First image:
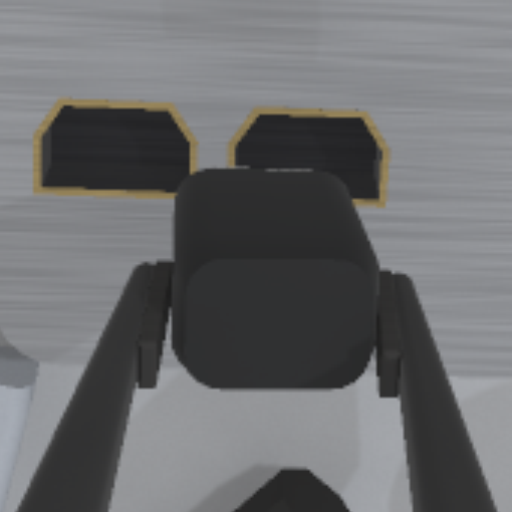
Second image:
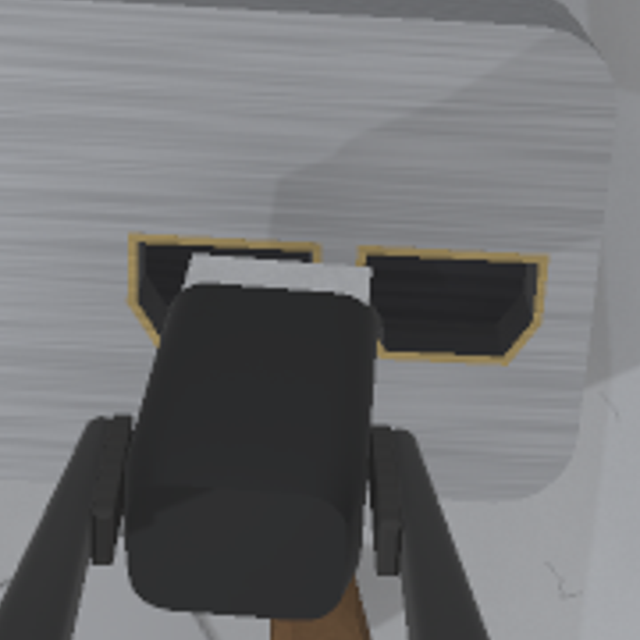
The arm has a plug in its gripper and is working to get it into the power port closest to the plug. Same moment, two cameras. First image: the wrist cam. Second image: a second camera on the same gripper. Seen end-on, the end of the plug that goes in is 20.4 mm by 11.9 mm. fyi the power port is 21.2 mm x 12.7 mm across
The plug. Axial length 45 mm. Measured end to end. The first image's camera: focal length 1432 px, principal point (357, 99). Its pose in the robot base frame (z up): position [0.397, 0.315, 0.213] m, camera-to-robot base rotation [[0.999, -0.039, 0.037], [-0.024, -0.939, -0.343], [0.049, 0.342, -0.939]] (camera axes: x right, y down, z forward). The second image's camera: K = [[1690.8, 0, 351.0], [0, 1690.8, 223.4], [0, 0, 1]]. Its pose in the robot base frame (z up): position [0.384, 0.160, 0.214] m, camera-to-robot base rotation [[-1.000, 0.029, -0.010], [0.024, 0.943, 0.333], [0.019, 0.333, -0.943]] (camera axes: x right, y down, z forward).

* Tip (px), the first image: (258, 209)
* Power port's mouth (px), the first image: (308, 157)
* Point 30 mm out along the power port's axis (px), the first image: (312, 248)
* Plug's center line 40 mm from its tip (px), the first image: (276, 308)
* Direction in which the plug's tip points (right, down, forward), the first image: [-0.12, -0.20, 0.97]
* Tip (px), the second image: (280, 304)
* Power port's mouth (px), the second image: (223, 295)
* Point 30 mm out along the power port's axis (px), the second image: (208, 401)
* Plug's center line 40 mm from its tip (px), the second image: (242, 520)
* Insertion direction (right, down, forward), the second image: [-0.02, -0.33, 0.94]
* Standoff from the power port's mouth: 11 mm
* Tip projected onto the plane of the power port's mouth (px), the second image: (281, 270)
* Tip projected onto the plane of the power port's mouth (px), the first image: (259, 178)
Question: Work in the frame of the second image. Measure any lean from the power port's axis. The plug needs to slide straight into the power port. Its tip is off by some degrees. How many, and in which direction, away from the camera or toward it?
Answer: 9 degrees, toward the camera.
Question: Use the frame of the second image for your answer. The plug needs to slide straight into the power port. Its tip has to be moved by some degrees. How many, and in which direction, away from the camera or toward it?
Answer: 9 degrees, away from the camera.
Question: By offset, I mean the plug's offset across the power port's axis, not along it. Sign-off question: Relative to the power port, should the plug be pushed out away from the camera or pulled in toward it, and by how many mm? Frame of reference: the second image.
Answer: Out away from the camera, 4 mm
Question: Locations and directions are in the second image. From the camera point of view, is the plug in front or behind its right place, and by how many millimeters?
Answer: In front, 4 mm
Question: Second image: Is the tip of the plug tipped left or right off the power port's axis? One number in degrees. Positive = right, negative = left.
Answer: +3
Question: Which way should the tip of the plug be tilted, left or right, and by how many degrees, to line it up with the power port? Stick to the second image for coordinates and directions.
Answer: Left, 3 degrees
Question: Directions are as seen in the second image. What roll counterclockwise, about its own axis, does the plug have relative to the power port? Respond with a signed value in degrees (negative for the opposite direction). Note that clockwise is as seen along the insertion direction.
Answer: 0
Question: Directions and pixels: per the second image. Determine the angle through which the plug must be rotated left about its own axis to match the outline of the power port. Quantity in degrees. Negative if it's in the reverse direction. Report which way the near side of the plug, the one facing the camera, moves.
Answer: 0
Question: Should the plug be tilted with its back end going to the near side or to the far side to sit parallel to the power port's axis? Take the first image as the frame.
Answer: Far side
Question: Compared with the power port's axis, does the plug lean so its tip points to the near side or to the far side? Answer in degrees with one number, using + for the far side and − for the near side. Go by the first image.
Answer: +9
